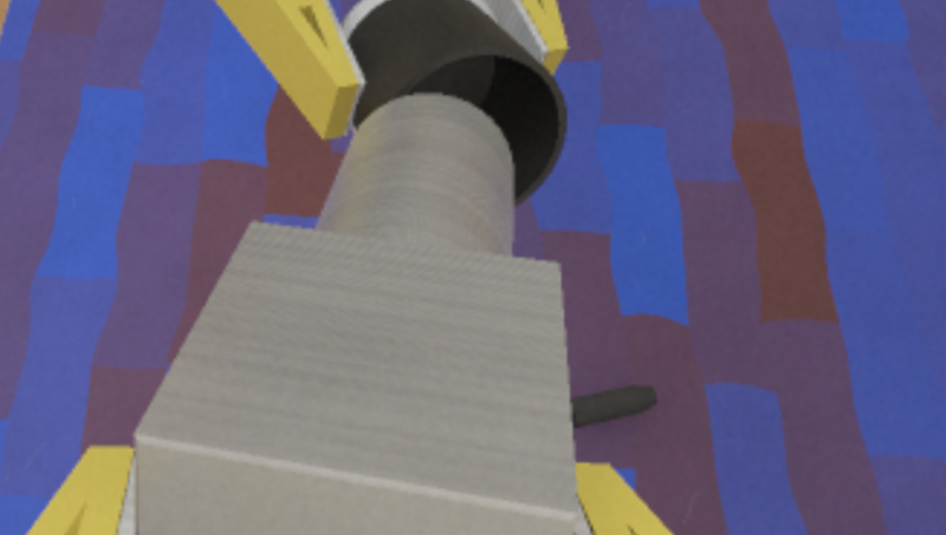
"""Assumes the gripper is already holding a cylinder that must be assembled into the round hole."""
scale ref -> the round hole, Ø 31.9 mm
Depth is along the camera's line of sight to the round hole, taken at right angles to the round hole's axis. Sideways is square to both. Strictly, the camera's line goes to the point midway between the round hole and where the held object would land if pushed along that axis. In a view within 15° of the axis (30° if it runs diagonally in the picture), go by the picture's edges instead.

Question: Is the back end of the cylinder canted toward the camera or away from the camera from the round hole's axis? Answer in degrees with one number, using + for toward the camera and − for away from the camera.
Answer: 16

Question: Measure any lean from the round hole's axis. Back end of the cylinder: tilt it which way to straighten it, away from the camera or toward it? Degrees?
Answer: Away from the camera, 16°

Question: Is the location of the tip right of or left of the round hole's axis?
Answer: Left

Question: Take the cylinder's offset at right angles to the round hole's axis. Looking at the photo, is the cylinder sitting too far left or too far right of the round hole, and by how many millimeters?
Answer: Too far left, 10 mm

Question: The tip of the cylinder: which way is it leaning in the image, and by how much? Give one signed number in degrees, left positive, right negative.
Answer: -14°

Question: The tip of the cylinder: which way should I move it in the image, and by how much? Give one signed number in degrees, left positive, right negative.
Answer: 14°
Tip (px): (427, 173)
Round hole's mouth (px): (473, 139)
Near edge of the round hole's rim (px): (428, 74)
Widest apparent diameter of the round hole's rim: 182 px
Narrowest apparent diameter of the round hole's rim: 151 px
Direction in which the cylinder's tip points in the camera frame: [0.23, -0.42, 0.88]
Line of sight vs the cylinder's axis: 22°
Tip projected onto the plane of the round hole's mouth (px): (416, 156)
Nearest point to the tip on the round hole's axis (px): (486, 156)
